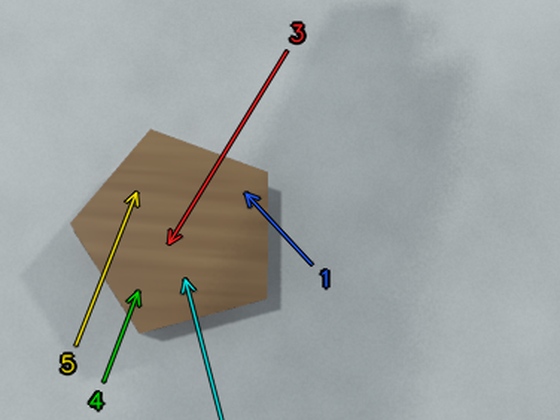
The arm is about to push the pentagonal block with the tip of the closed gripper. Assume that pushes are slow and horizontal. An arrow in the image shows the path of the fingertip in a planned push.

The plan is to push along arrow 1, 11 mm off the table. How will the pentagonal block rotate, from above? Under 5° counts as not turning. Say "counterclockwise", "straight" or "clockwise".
counterclockwise
